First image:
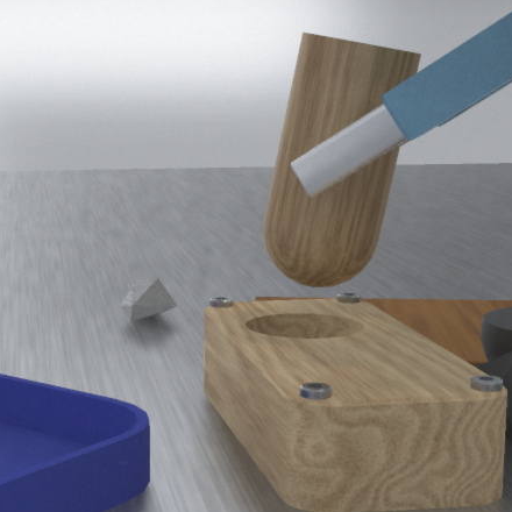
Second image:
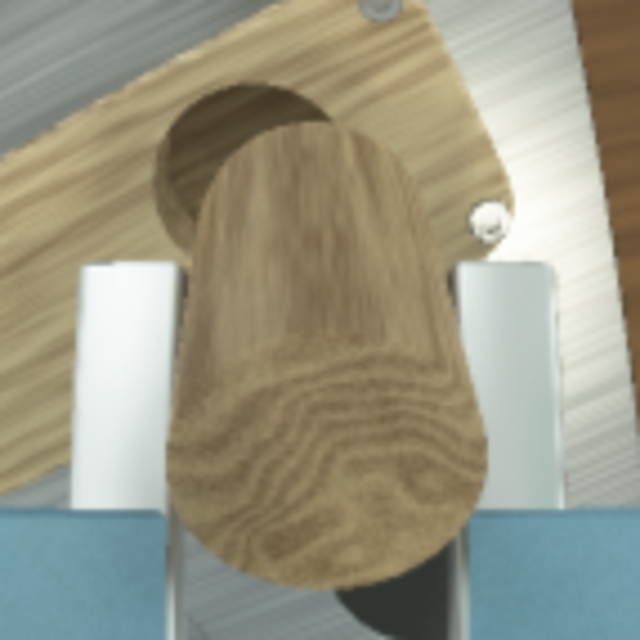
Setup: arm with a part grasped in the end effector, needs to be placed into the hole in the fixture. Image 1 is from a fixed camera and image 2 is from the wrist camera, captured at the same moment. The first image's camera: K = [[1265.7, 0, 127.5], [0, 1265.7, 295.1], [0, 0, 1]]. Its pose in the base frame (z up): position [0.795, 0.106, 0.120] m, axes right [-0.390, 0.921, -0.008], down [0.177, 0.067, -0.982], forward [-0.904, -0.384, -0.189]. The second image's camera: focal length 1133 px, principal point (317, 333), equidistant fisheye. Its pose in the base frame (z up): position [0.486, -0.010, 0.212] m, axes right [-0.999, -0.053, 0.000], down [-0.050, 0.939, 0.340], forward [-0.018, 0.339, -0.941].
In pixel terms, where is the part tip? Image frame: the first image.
(308, 284)
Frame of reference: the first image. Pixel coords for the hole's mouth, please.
(304, 325)
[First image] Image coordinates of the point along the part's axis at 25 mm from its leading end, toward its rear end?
(329, 188)
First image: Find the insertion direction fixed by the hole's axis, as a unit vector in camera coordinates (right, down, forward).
[0.01, 0.98, 0.19]
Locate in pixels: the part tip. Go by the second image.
(310, 193)
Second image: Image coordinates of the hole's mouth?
(253, 184)
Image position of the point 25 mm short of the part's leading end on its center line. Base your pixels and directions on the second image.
(315, 279)
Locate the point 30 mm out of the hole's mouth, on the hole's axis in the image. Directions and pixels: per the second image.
(240, 239)
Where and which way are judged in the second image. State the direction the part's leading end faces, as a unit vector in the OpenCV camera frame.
[-0.03, -0.51, 0.86]
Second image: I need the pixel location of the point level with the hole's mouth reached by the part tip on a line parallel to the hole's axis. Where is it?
(311, 179)
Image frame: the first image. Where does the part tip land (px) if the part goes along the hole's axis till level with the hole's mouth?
(308, 318)
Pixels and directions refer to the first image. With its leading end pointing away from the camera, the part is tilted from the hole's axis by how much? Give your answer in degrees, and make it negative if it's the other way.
1
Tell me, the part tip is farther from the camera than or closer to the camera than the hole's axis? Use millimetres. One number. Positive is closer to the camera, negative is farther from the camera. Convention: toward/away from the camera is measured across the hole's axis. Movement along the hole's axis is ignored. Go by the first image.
-8.3
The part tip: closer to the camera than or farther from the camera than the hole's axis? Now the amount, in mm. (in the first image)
8.3 mm farther
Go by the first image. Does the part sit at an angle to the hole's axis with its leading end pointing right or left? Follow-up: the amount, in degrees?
11 degrees left
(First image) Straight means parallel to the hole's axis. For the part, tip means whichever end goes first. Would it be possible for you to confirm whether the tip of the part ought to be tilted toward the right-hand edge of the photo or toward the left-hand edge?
It ought to be tilted toward the right-hand edge.
